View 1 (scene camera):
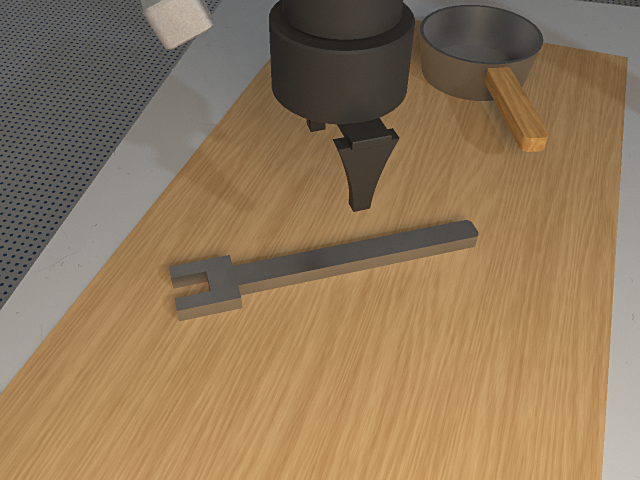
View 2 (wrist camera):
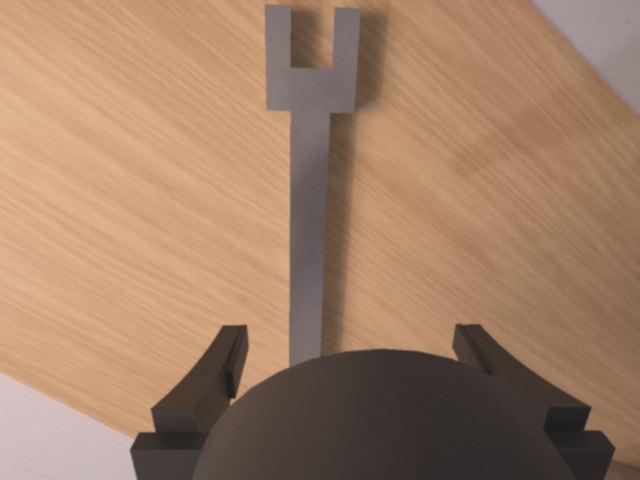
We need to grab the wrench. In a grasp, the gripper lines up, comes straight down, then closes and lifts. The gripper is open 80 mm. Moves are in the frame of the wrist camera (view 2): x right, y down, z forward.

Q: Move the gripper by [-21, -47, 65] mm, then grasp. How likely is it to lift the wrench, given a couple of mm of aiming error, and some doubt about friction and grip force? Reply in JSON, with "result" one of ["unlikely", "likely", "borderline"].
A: {"result": "likely"}
